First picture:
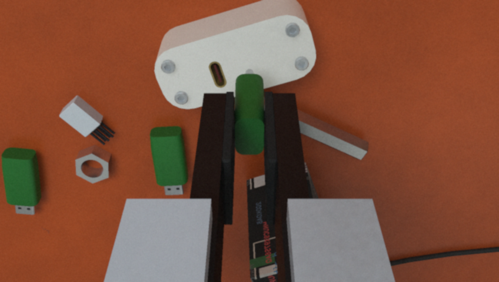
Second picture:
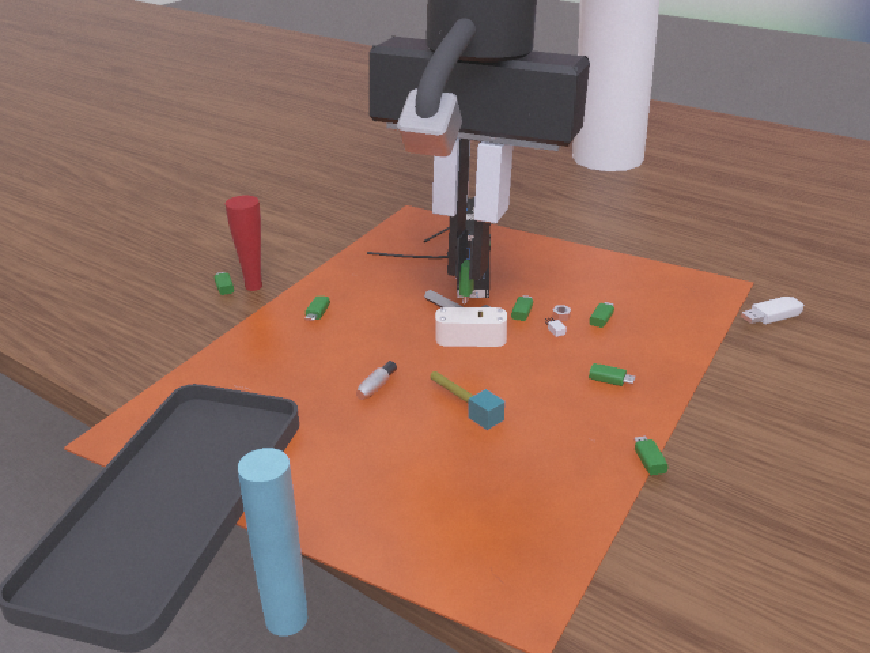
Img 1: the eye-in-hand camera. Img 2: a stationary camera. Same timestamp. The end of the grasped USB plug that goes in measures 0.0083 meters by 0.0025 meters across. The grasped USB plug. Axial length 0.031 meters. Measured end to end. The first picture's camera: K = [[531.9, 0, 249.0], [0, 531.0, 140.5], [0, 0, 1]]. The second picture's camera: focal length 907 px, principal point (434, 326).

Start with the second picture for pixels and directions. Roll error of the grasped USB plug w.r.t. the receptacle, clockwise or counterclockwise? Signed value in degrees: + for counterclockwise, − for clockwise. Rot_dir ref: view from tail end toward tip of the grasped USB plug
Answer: -17
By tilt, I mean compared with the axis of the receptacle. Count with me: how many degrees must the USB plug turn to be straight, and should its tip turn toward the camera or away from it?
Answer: 3 degrees, away from the camera.
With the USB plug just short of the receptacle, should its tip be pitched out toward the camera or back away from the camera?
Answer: Back away from the camera
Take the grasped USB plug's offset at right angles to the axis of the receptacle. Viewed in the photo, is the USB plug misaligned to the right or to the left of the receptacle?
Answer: Left
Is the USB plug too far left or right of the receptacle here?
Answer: left
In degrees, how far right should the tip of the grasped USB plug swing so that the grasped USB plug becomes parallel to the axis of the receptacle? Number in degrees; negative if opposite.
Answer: 3
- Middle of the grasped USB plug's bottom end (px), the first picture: (249, 80)
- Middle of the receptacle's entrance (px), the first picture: (217, 74)
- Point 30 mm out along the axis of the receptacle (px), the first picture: (215, 119)
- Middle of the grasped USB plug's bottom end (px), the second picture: (465, 301)
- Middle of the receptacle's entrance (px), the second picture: (480, 314)
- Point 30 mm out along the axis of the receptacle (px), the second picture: (480, 278)
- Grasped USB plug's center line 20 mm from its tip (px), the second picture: (467, 277)
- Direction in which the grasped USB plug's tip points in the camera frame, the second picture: [-0.03, 0.88, 0.48]
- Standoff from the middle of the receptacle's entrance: 10.9 mm
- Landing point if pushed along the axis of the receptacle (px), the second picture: (465, 314)
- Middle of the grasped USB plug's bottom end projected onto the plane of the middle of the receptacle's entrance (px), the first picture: (248, 65)
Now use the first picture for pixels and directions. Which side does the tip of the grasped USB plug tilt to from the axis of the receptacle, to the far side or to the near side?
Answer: Near side
